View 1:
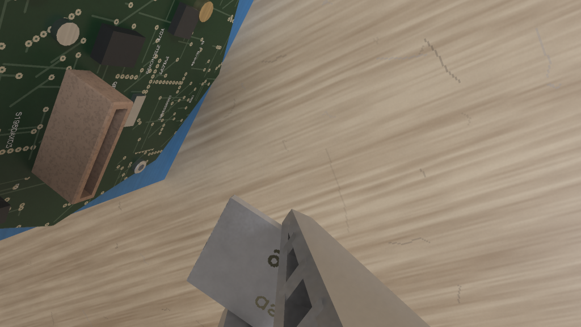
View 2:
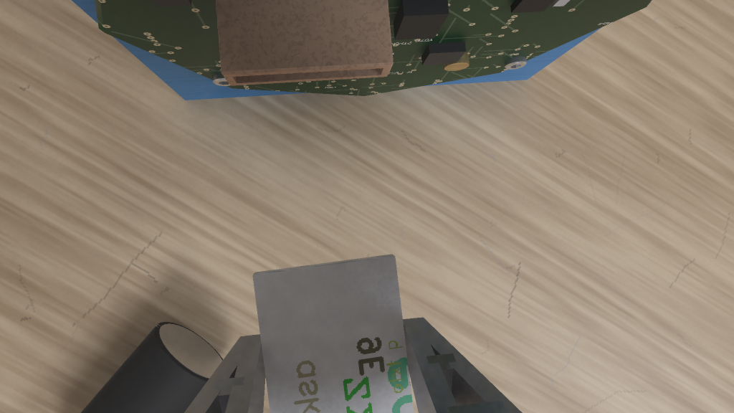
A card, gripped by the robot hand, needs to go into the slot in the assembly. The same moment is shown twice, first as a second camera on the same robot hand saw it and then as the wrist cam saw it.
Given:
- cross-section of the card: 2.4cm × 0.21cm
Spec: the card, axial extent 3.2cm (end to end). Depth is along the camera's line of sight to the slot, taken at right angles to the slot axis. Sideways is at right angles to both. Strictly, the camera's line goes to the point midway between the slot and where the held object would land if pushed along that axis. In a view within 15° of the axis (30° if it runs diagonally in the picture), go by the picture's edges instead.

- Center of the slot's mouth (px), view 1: x=103, y=155
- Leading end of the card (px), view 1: x=209, y=238
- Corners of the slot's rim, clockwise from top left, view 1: x=116, y=109, x=127, y=108, x=91, y=195, x=79, y=199
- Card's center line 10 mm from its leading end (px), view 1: x=246, y=264
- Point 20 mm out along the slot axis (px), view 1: x=168, y=204
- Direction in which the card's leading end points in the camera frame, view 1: [-0.84, -0.53, 0.11]
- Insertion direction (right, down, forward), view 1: [-0.81, -0.57, 0.14]
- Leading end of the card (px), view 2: x=324, y=263
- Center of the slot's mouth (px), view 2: x=309, y=75
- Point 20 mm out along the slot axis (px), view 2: x=318, y=190
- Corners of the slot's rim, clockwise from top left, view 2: x=232, y=76, x=383, y=68, x=380, y=75, x=236, y=83
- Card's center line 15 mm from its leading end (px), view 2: x=335, y=350
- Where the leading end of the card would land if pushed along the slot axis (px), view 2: x=309, y=74
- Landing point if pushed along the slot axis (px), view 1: x=100, y=155
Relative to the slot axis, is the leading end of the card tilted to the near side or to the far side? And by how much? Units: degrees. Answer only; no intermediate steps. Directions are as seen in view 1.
1 deg to the near side
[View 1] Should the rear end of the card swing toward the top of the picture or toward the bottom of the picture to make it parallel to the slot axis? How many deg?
3 deg down
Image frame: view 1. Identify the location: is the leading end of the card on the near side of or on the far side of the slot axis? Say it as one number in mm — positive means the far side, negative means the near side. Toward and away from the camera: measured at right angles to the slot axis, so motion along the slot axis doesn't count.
-0.5
